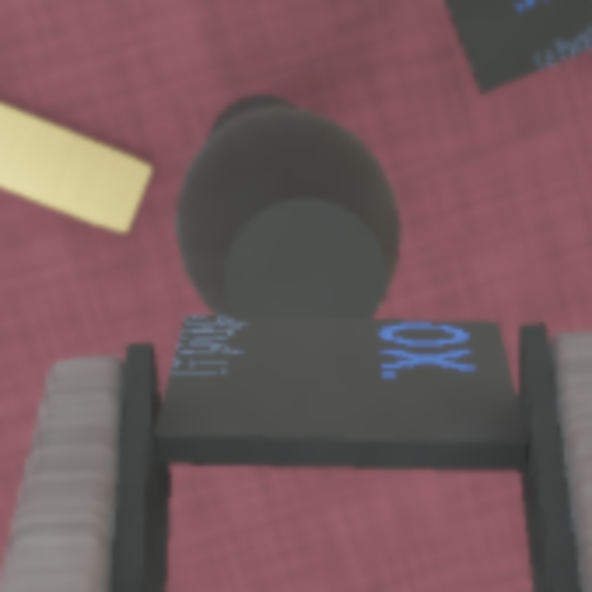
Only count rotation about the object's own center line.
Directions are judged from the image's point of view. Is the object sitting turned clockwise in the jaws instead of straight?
yes
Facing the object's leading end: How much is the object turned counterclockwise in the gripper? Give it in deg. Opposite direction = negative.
4
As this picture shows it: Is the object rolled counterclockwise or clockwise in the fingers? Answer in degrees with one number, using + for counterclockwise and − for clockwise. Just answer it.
-4
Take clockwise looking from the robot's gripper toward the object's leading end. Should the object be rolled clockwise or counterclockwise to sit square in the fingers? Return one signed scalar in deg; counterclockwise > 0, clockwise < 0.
4
